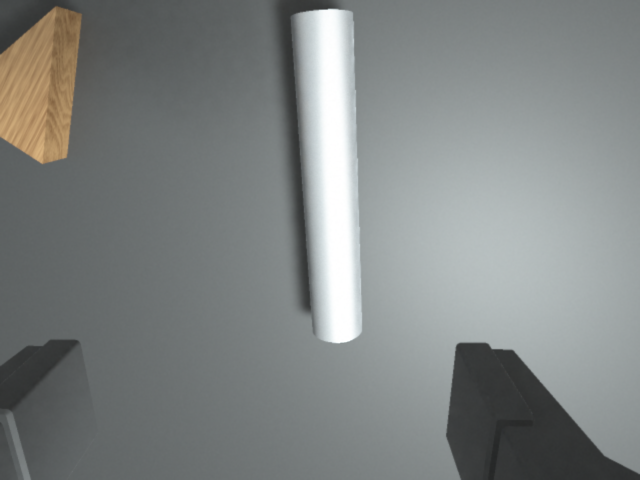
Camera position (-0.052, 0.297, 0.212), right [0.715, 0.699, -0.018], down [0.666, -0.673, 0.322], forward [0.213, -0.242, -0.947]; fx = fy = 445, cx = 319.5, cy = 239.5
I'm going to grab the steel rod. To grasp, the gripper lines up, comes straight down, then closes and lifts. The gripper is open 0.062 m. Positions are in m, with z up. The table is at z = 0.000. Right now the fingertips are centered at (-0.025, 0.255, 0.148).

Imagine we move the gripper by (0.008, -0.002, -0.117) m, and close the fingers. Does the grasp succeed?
No
